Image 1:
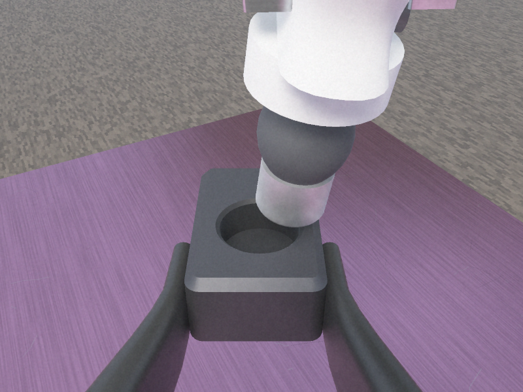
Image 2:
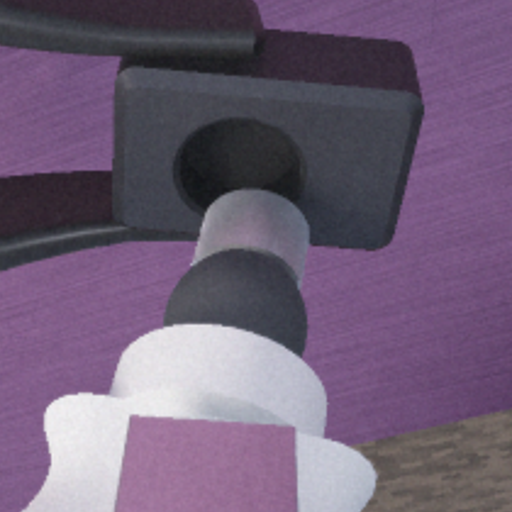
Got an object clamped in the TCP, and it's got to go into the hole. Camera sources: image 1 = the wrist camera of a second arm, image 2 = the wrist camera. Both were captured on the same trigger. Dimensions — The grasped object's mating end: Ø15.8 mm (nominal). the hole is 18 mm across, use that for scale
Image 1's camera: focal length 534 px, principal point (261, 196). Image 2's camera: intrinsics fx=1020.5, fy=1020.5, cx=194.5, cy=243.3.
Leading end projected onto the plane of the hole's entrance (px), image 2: (257, 213)
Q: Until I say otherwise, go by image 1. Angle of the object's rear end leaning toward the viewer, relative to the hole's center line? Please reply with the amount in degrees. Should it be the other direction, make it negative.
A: 7
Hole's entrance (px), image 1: (259, 223)
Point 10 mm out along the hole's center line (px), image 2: (237, 215)
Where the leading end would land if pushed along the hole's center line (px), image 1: (289, 214)
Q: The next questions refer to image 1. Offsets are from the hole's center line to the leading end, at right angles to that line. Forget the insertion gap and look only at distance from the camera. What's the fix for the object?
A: Move it toward the camera.
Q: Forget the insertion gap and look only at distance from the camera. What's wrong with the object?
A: Too far from the camera.
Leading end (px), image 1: (289, 203)
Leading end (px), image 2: (257, 226)
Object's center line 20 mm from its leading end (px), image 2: (234, 329)
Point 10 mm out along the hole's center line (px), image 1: (259, 187)
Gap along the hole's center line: 3.3 mm
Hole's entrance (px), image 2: (239, 174)
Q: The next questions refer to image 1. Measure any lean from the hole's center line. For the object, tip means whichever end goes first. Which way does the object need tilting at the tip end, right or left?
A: Right
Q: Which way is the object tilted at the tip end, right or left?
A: Left
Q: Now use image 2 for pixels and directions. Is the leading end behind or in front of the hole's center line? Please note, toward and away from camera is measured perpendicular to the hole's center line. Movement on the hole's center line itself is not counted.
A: Behind
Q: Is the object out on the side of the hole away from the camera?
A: Yes
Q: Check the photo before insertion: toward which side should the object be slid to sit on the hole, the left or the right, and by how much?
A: The left, 2.9 mm
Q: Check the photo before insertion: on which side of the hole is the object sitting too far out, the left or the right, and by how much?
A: The right, 2.9 mm
